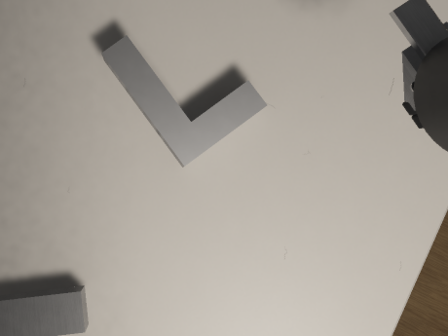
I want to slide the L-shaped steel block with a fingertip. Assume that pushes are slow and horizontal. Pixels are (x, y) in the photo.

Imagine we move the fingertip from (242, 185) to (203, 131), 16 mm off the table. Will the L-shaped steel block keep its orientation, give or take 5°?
Yes
